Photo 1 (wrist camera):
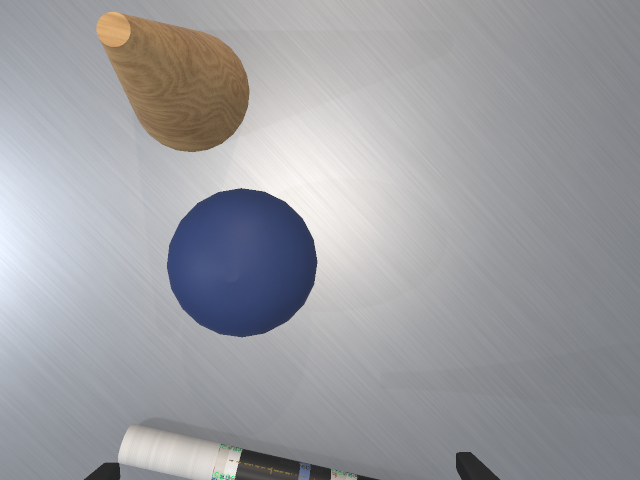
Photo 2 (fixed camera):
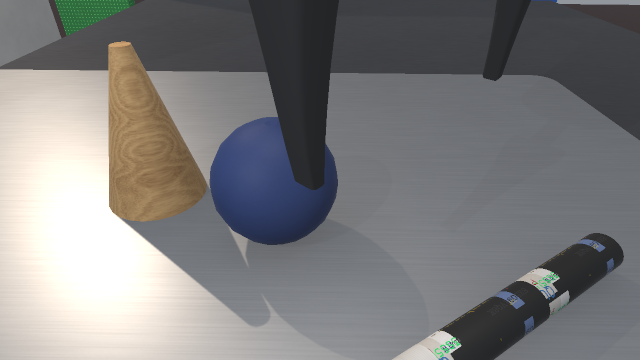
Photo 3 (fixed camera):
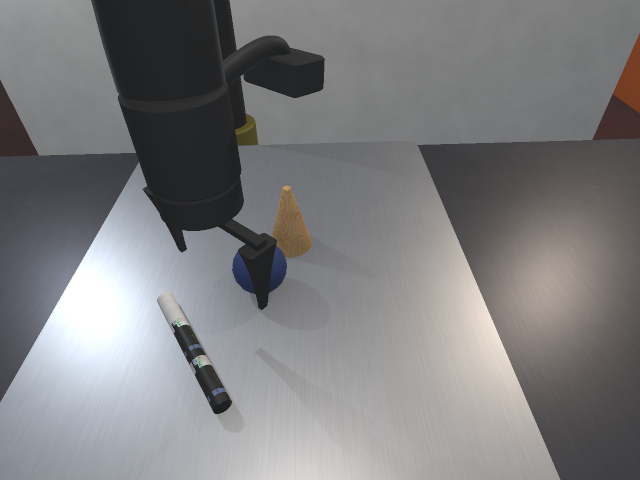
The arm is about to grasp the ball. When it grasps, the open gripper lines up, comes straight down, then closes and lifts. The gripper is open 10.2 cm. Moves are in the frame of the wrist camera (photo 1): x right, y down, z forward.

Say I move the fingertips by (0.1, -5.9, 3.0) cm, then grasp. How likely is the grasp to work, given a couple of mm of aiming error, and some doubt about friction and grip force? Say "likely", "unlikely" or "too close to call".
likely

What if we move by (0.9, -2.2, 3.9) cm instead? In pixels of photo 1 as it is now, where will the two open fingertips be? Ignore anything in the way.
(186, 365) and (451, 357)

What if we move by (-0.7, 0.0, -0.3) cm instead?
(92, 475) and (435, 464)
